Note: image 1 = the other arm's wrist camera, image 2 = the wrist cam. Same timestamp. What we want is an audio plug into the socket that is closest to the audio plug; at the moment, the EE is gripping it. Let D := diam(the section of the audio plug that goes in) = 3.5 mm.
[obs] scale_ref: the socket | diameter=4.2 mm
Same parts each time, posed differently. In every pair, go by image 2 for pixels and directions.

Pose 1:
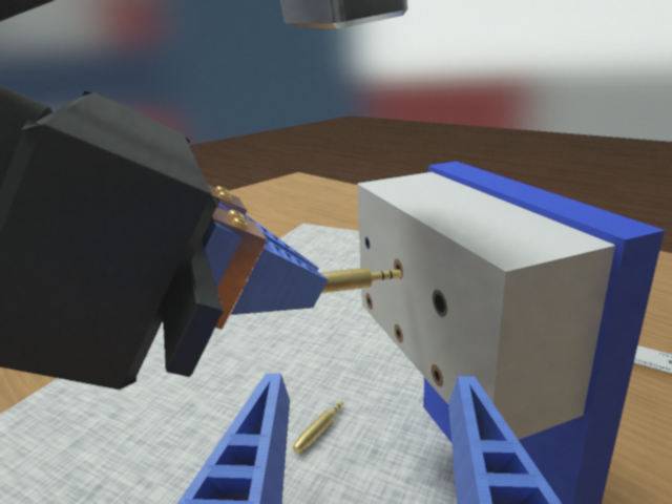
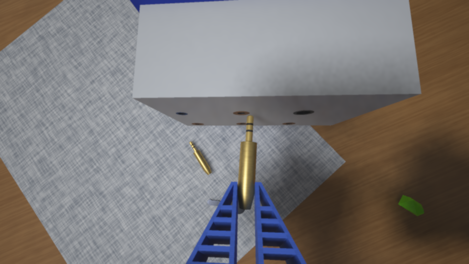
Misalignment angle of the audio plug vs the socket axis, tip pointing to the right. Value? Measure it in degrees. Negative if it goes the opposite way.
+3
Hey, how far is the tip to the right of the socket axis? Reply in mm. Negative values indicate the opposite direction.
+4.7
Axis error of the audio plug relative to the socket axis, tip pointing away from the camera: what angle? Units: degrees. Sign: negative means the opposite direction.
+4
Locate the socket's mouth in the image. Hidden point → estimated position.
(241, 113)
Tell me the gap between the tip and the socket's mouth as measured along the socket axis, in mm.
1.5

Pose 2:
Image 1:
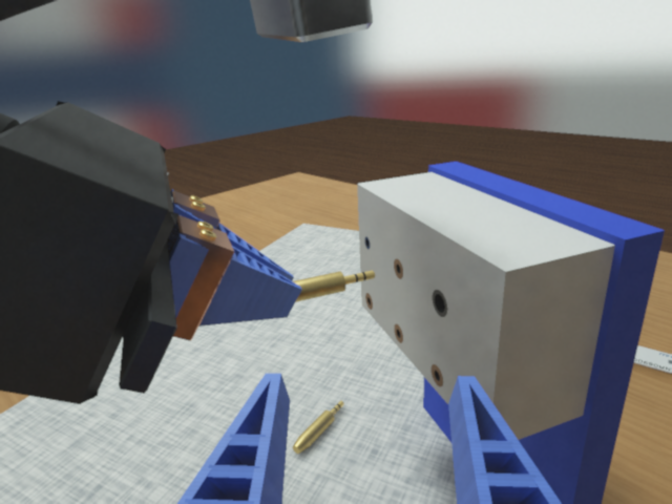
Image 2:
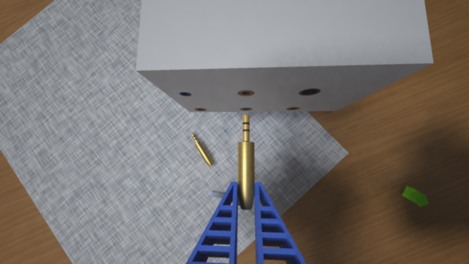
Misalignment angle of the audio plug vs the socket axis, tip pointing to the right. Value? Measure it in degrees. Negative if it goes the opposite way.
0
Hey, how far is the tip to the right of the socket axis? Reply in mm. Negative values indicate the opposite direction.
0.0
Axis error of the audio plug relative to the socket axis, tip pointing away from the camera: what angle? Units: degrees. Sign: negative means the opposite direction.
0
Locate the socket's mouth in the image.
(246, 93)
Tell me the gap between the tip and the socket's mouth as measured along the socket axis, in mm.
11.2

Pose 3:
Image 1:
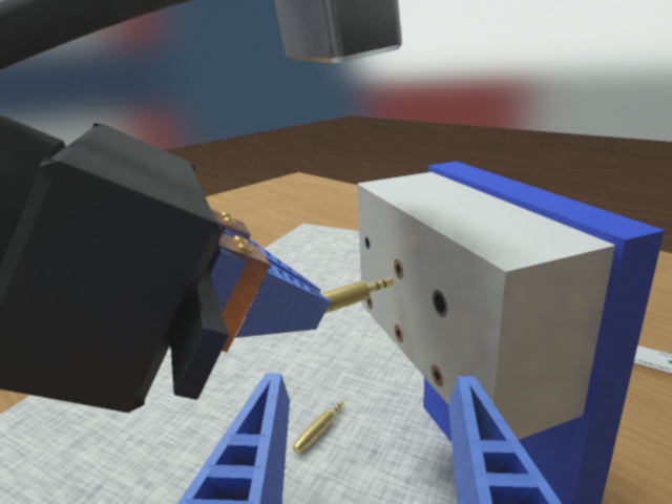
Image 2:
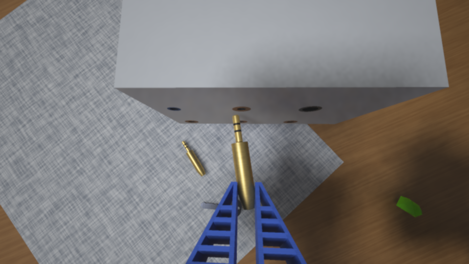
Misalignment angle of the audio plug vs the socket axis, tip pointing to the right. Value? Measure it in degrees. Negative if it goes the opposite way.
-8
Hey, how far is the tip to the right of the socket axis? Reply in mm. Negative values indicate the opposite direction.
-2.9
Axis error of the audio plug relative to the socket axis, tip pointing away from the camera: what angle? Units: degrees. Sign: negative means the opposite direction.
0
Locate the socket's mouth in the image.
(241, 109)
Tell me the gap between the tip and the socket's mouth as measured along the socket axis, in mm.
1.5
